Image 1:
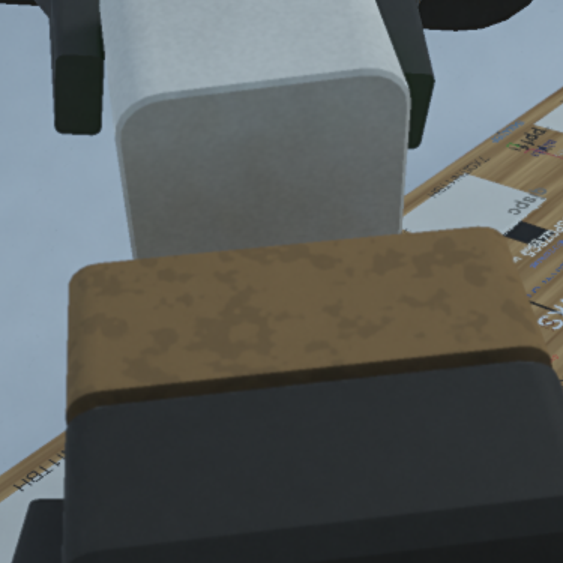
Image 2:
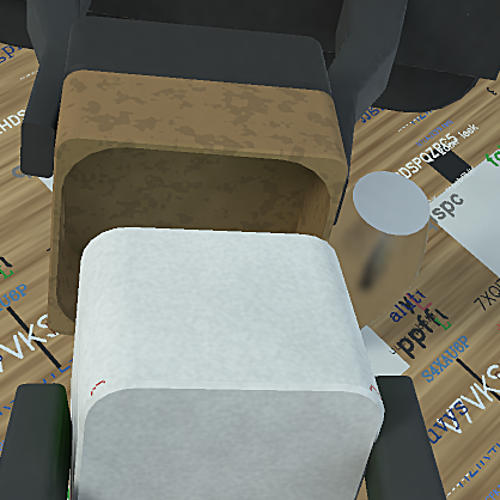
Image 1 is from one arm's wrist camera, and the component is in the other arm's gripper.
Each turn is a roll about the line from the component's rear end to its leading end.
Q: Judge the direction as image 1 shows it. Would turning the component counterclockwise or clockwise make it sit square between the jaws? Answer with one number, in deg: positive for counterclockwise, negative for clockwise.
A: -9

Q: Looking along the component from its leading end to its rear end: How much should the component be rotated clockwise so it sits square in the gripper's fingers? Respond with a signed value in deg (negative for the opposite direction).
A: 9

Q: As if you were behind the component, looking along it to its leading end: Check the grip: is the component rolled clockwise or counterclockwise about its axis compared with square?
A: Clockwise
